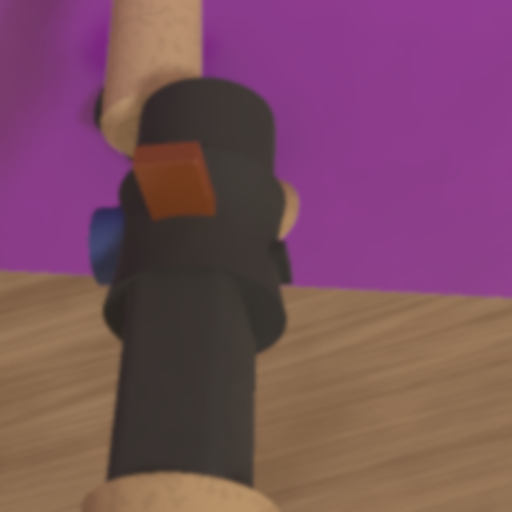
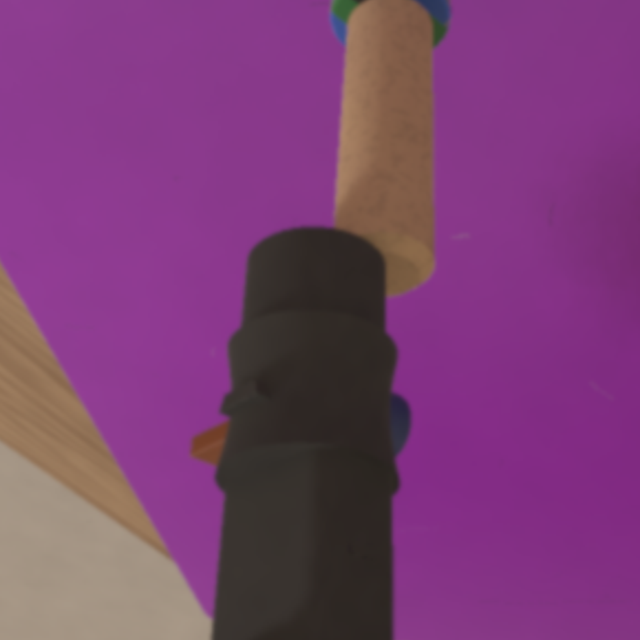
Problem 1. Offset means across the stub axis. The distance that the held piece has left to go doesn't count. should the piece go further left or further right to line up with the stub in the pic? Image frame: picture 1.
further left
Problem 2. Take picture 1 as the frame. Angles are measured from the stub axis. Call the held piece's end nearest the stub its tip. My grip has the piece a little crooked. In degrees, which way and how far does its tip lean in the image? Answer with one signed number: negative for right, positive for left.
-3°
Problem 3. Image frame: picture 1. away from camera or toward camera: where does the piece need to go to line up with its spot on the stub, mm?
away from camera, 5.7 mm
